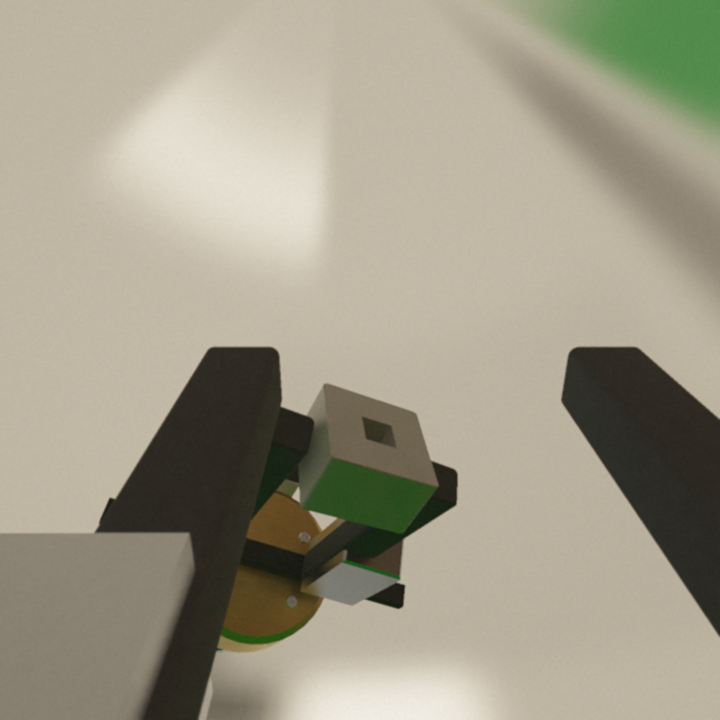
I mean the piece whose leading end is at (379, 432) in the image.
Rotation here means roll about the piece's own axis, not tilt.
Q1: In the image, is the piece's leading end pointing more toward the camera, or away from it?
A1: toward
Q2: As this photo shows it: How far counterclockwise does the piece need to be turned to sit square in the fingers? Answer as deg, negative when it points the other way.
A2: -6
